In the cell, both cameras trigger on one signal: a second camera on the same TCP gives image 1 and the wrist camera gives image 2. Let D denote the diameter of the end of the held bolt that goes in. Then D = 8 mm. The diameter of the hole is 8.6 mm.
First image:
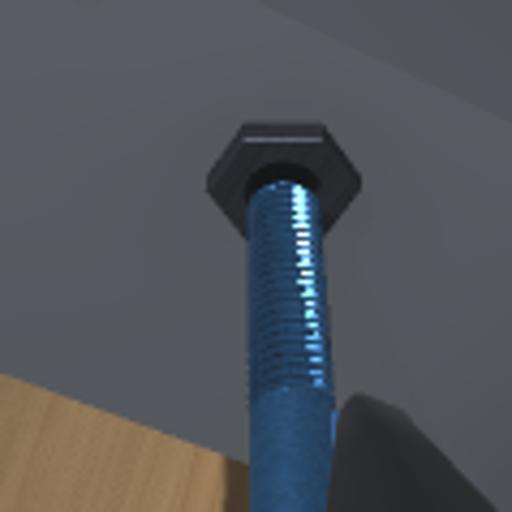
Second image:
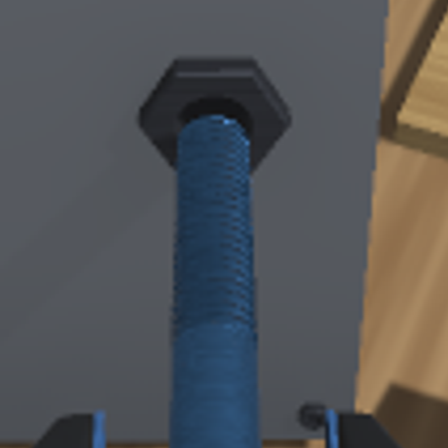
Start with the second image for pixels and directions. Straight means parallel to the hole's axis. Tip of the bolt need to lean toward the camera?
No
